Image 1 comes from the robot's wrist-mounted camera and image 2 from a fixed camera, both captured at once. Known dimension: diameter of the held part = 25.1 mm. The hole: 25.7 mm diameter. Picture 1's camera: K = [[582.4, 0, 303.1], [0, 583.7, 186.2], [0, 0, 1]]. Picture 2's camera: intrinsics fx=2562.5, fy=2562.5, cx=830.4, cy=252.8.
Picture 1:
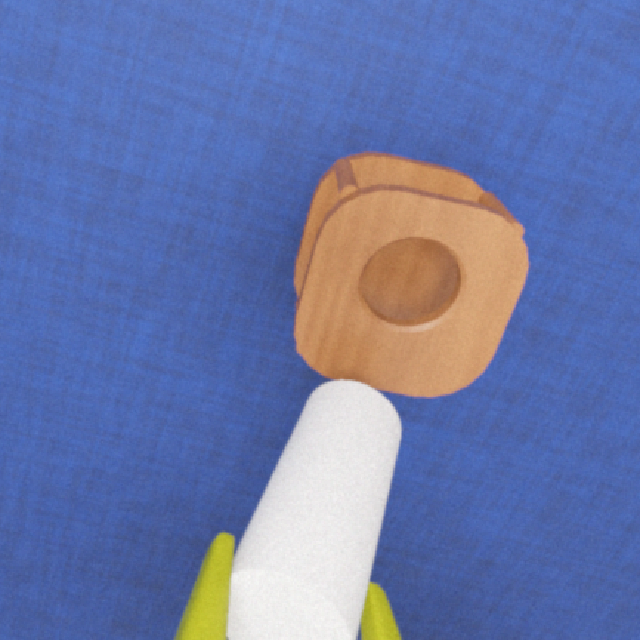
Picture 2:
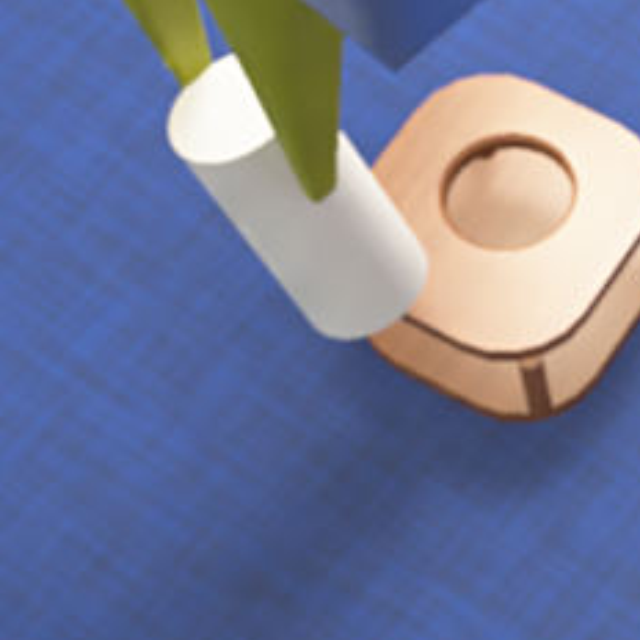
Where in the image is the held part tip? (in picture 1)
(352, 422)

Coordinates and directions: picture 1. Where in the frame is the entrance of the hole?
(412, 286)

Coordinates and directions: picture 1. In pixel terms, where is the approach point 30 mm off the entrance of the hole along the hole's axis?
(440, 360)

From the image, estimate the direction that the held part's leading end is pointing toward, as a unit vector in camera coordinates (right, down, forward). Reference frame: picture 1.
[0.30, -0.29, 0.91]

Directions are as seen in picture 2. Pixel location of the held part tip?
(366, 284)

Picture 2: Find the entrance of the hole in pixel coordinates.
(507, 191)

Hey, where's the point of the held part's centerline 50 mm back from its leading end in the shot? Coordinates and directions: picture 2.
(244, 118)

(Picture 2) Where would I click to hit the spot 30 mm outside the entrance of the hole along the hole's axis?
(490, 108)

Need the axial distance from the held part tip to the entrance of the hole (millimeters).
11.4 mm

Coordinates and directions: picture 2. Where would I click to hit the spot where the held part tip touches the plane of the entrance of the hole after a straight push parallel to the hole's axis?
(375, 313)

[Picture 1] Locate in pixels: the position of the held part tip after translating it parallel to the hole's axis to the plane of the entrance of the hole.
(348, 392)

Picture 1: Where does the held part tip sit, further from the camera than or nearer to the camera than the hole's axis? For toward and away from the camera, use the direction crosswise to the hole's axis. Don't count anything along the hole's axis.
further

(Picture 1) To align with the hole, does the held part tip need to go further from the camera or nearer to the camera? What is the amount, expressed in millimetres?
nearer, 28.6 mm

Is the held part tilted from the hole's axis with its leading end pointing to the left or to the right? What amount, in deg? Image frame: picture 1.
right, 17°

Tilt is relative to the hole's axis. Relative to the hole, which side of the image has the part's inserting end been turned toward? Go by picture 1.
Right

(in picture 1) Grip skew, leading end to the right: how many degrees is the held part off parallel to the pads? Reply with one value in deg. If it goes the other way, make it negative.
+18

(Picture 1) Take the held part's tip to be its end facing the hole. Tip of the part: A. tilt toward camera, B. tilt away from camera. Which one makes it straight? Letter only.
A

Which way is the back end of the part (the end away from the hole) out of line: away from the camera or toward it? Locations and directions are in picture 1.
Toward it
